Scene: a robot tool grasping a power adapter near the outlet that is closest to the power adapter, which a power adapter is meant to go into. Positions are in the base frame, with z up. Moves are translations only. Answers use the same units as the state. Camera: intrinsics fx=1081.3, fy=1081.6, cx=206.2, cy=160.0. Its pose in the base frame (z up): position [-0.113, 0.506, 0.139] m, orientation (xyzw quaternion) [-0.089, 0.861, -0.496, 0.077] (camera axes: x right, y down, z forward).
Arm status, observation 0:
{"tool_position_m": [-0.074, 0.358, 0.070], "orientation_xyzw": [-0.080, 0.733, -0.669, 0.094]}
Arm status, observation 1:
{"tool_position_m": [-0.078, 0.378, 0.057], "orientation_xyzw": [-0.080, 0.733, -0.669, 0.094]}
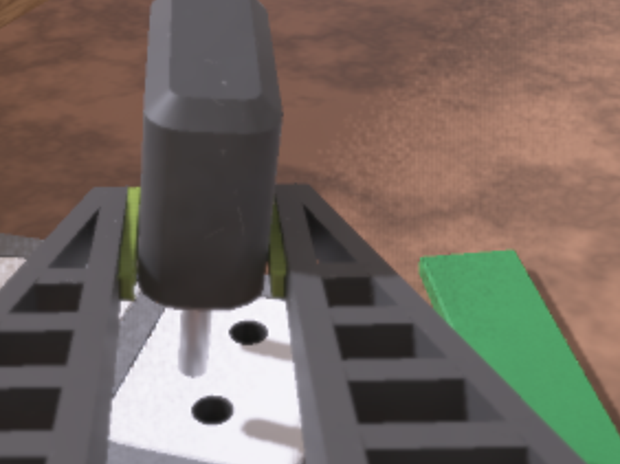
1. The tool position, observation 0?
[-0.074, 0.358, 0.070]
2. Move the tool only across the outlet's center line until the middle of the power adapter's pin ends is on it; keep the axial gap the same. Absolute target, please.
[-0.084, 0.377, 0.057]
